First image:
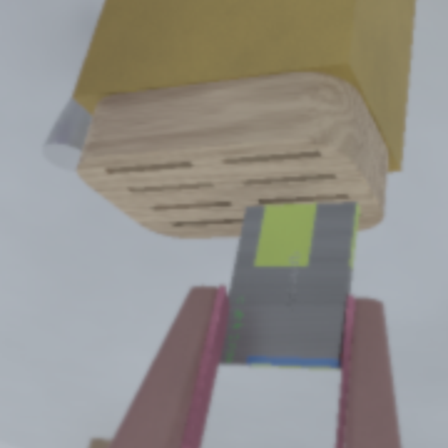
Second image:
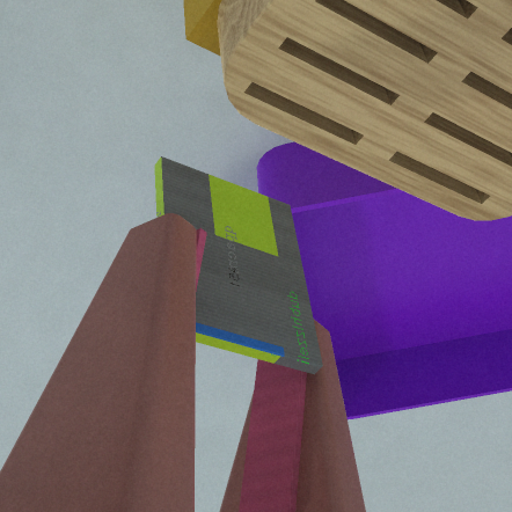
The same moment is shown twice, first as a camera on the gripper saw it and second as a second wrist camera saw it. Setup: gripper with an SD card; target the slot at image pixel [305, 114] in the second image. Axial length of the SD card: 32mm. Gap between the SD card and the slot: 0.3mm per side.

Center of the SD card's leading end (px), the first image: [301, 205]
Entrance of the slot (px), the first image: [270, 157]
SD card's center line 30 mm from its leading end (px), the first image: [278, 355]
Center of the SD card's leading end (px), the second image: [224, 185]
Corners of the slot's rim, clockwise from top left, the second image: [252, 81], [364, 135], [355, 145], [243, 92]
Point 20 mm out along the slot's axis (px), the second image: [323, 192]
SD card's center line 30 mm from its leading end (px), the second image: [244, 338]
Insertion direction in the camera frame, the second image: [-0.15, -0.62, 0.77]
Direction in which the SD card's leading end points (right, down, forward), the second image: [-0.17, -0.63, 0.76]
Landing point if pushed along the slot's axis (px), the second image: [217, 118]
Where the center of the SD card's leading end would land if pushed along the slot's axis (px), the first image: [311, 133]

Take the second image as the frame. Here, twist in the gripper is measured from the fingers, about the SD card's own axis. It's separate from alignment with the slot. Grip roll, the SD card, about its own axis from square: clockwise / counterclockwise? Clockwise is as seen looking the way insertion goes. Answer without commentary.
Counterclockwise

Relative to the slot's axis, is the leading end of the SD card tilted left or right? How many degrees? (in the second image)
Left, 1.0°

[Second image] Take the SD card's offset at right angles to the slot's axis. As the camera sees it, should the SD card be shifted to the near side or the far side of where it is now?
the far side

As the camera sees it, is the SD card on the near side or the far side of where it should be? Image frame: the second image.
the near side

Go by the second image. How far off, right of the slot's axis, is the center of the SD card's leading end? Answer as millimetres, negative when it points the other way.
-15.3

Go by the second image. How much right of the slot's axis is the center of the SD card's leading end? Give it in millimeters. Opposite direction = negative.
-15.3
